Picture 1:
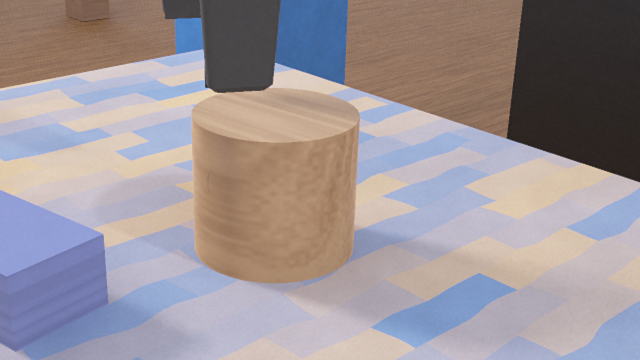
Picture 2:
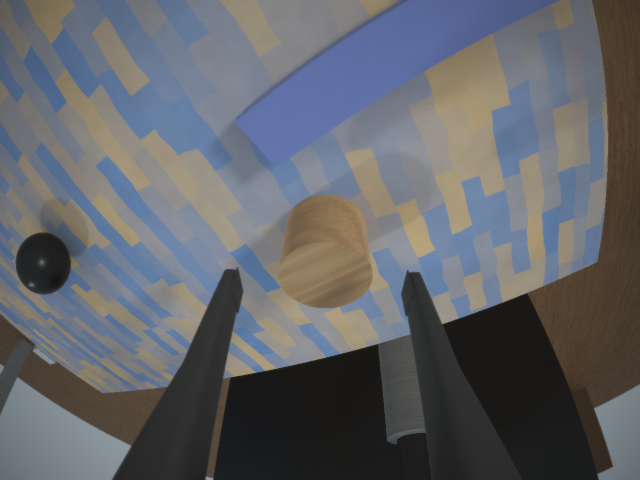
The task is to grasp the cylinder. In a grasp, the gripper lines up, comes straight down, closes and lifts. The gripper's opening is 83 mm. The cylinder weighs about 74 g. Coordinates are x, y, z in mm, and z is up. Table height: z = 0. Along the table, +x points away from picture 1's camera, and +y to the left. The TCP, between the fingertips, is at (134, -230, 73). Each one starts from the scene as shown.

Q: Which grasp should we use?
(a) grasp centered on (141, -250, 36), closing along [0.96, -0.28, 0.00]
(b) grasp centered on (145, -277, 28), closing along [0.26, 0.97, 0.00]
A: (a)

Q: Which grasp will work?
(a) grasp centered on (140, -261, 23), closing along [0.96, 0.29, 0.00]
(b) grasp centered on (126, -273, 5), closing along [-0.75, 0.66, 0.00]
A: (a)

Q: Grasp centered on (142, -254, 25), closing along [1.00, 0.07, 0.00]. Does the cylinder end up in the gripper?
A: Yes

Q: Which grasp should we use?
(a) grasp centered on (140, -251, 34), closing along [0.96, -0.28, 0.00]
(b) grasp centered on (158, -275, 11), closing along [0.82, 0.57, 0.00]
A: (a)

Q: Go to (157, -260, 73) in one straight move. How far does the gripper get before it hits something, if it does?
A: All the way

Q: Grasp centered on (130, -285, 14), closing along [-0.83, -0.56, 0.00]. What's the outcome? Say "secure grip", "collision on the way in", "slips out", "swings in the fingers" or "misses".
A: collision on the way in
